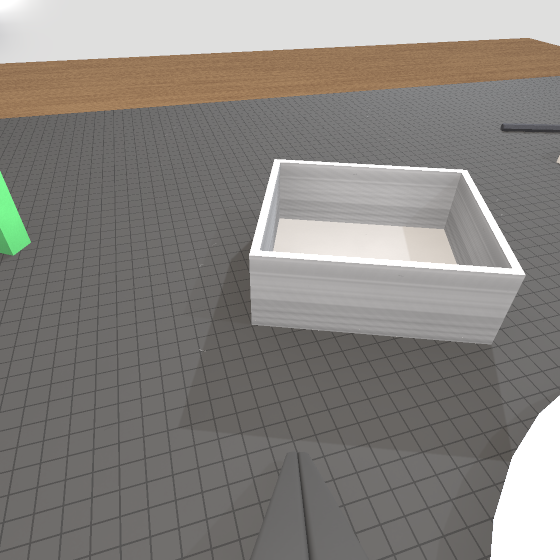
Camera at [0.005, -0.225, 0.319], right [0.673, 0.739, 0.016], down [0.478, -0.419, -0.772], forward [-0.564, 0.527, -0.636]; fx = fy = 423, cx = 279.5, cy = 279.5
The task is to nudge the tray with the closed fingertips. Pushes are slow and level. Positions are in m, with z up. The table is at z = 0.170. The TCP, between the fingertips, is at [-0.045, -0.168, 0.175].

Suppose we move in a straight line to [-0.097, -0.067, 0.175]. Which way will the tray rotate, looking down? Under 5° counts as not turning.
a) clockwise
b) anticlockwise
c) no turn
c
